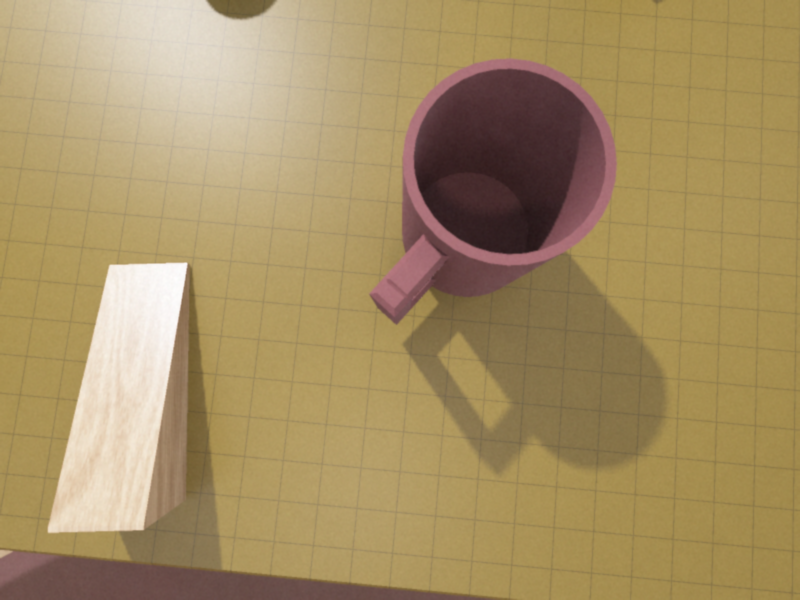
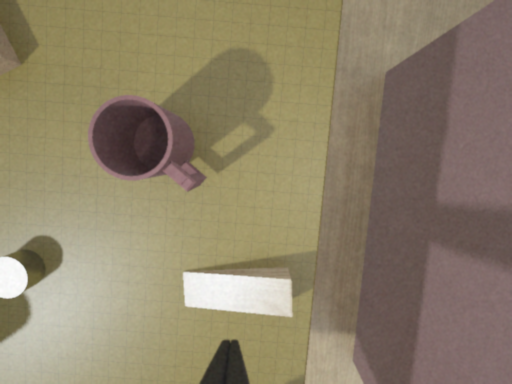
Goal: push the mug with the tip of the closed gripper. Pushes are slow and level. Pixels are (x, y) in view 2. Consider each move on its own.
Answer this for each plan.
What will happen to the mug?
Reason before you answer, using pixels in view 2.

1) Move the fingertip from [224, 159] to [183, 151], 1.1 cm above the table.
Center of mass: [156, 146]
The line of the push goes through the center of mass.
That leaves almost no lever to turn it.
Answer: It slides along with almost no turn.

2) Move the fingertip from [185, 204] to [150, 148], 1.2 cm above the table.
Center of mass: [156, 146]
Looking along the push, its line passes 1.4 cm left of the center of mass.
Pushing on the left turns it clockwise.
Answer: It slides, and turns clockwise by about 30° (seen from above).

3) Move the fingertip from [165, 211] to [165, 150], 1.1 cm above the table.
Center of mass: [156, 146]
The line of the push goes through the center of mass.
That leaves almost no lever to turn it.
Answer: It slides along with almost no turn.
